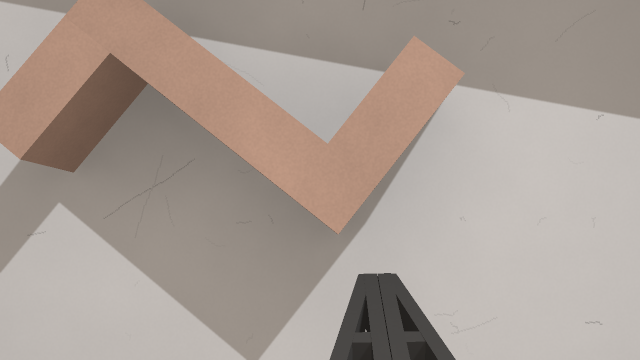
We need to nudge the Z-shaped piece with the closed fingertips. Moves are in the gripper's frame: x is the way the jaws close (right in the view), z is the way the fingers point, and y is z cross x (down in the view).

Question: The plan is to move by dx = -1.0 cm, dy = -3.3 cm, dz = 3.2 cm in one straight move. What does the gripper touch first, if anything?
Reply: The Z-shaped piece

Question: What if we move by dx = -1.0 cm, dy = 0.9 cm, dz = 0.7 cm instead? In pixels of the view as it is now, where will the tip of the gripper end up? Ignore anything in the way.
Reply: (340, 303)

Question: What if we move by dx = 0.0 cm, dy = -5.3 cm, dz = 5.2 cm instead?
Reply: (364, 55)

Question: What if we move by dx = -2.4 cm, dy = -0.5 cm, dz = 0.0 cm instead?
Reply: (281, 273)

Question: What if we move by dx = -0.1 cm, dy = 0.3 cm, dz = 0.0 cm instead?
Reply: (372, 299)

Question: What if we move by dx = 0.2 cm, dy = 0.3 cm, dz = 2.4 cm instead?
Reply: (376, 254)
